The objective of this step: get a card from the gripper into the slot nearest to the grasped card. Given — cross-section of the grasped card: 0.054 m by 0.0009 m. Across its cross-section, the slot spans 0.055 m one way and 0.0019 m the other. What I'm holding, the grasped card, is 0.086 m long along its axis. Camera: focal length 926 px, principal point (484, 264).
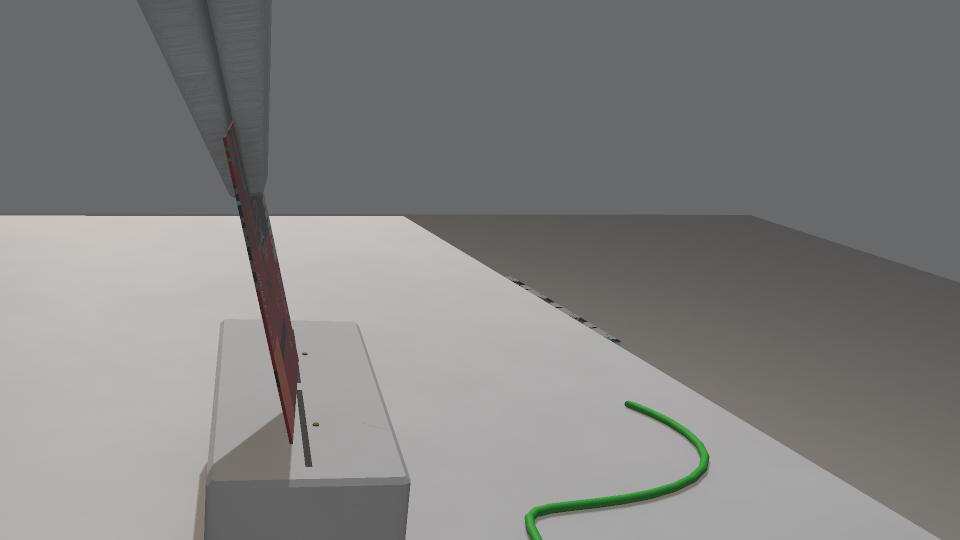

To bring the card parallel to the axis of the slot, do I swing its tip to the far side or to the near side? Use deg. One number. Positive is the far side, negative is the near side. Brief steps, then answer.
If it were straight, the card would be seen about 67° from end-on
It's seen about 64° from end-on
Its rear end leans 67 - 64 = 3° to the near side, so its tip points to the far side
Answer: -3
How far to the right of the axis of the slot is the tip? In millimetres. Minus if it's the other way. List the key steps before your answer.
Tip at (294, 398), slot at (303, 425)
Gap along the axis ≈ 10.8 mm
Pushed straight in, it lands at (292, 431)
Its miss has a component of 10.2 px left
Scale that way ≈ 3.32 px/mm
Offset = 10.2 / 3.32 = 3.1 mm
Answer: -3.1
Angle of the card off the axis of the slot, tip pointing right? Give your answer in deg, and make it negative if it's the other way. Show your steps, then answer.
Tip at (294, 398)
50 mm back along its center line: (261, 242)
If it were straight, that would be at (303, 237)
The difference has a component of 41.6 px left
At about 3.59 px/mm, that's 41.6 / 3.59 = 11.6 mm
Its rear end leans asin(11.6 / 50) = 13° that way, so its tip points right
Answer: 13
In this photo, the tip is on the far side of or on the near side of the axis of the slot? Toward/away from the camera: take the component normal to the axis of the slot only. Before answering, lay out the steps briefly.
Tip at (294, 398), slot at (303, 425)
Gap along the axis ≈ 10.8 mm
Pushed straight in, it lands at (292, 431)
Its miss has a component of 7.0 px to the near side
Scale that way ≈ 1.41 px/mm
Offset = 7.0 / 1.41 = 5.0 mm
Answer: Near side
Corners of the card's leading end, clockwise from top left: (296, 362), (298, 362), (293, 441), (290, 442)
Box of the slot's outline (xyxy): [296, 390, 312, 466]
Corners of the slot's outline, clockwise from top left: (296, 390), (302, 390), (312, 466), (305, 466)
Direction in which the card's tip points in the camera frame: [0.12, 0.93, 0.35]
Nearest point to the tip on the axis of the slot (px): (305, 392)
